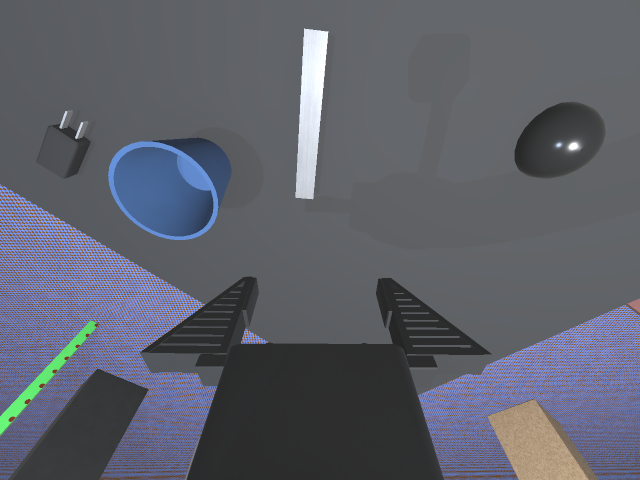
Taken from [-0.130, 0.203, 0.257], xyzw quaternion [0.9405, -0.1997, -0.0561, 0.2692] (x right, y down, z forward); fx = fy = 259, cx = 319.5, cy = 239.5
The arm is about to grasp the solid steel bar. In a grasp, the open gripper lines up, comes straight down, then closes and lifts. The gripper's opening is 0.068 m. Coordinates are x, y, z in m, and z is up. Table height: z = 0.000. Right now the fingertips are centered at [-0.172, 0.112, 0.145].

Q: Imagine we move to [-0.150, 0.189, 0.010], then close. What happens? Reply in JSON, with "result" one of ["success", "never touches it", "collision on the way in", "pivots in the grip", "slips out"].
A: {"result": "success"}

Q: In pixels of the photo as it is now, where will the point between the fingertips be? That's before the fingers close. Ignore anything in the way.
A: [305, 107]

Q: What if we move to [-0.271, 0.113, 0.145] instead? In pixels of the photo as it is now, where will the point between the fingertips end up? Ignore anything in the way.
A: [177, 331]

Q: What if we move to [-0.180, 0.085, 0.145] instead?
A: [323, 319]

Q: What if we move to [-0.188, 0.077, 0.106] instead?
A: [316, 288]

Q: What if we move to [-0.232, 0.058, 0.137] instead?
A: [273, 352]

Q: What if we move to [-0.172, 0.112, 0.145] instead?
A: [317, 285]

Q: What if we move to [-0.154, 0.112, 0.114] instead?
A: [343, 244]

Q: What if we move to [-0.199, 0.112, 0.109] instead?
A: [283, 262]

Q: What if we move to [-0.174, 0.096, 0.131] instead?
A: [324, 288]
